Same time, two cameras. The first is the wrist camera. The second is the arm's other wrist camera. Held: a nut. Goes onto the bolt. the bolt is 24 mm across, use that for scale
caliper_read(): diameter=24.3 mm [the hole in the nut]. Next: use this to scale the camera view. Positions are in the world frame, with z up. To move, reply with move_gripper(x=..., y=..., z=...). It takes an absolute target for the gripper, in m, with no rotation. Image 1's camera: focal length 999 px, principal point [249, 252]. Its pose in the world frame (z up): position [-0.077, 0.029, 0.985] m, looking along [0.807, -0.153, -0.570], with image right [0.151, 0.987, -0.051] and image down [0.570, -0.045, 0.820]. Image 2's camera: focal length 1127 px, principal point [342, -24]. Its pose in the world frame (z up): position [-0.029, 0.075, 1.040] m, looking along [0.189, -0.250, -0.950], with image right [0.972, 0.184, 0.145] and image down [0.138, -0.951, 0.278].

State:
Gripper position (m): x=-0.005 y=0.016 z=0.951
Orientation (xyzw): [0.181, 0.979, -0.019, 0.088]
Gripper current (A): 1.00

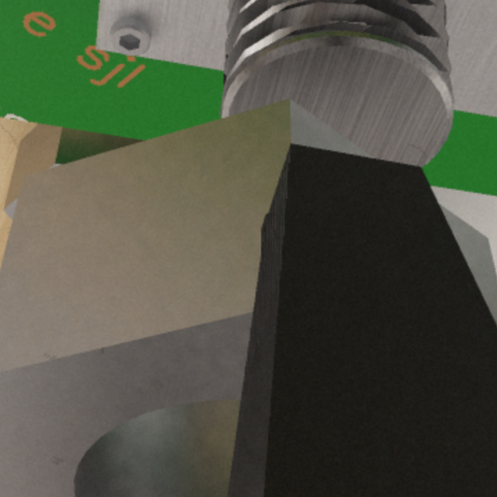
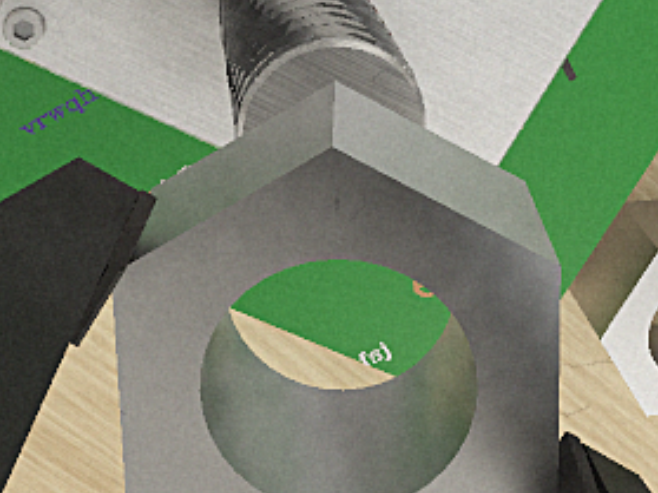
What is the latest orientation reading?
[0.181, 0.979, -0.019, 0.088]
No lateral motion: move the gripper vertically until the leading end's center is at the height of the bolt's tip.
move_gripper(x=-0.005, y=0.016, z=0.931)
